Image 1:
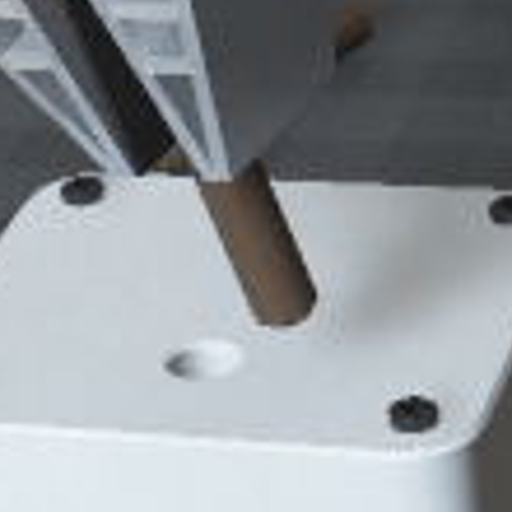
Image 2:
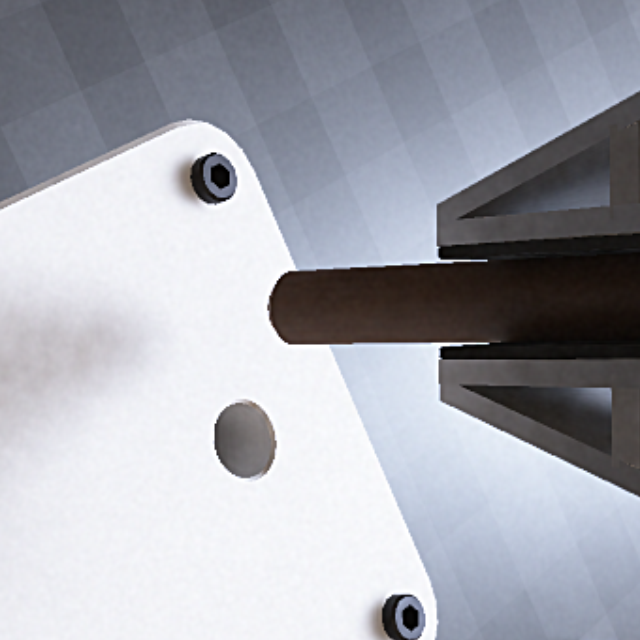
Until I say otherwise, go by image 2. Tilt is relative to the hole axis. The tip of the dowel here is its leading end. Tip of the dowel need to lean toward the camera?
No
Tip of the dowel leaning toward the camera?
Yes
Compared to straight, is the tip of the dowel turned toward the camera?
Yes
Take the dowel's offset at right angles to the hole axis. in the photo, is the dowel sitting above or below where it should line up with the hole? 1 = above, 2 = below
1
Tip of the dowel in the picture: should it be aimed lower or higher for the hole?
lower
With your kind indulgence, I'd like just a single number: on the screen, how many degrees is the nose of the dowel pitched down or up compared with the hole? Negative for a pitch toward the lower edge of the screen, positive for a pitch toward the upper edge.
+11°
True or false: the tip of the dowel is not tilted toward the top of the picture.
False
